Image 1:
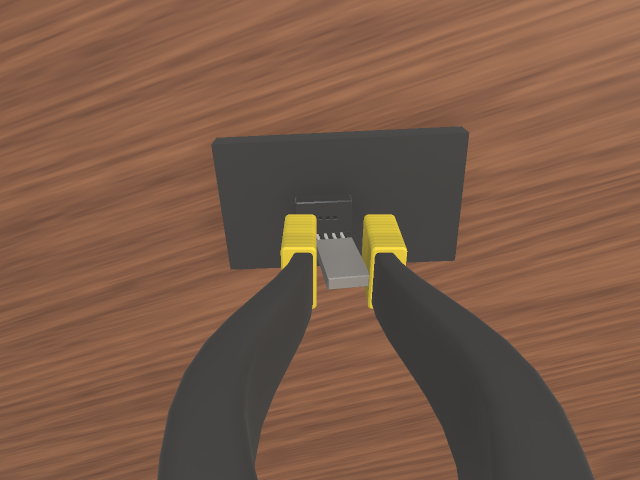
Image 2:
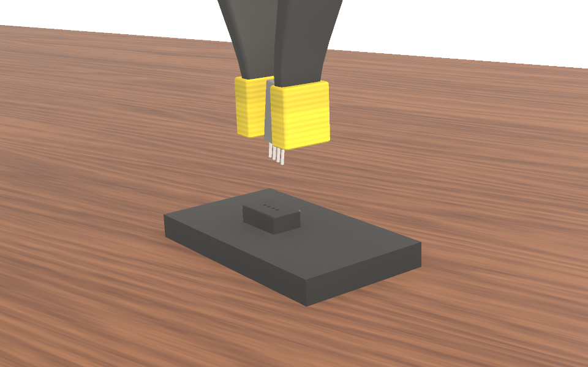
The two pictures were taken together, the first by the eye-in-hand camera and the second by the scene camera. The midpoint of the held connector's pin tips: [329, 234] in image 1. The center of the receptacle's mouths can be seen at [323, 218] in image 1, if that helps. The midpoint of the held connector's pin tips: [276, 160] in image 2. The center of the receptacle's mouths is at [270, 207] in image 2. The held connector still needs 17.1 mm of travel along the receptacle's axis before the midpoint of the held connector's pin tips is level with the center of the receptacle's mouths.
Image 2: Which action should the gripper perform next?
Swing the held connector's rear end 4.6° left and 7.6° away from the camera, pivoting on its tip. Twist it 2.7° counterclockwise, as seen from its rear end. Shift the held connector 2.6 mm left. Then guide it straight in.
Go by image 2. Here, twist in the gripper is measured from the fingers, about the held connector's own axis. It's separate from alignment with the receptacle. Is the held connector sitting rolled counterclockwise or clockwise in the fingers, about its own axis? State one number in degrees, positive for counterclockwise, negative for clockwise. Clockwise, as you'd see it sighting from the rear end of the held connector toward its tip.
0.0
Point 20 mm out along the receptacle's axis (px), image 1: [325, 244]
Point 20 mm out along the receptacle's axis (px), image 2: [268, 152]
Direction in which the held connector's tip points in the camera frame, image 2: [-0.05, 0.91, 0.40]
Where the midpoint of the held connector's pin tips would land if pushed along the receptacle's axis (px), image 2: [278, 206]
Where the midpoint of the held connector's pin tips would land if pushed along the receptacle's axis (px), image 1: [327, 212]
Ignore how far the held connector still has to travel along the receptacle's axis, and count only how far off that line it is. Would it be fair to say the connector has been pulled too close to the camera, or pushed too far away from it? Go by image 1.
pulled
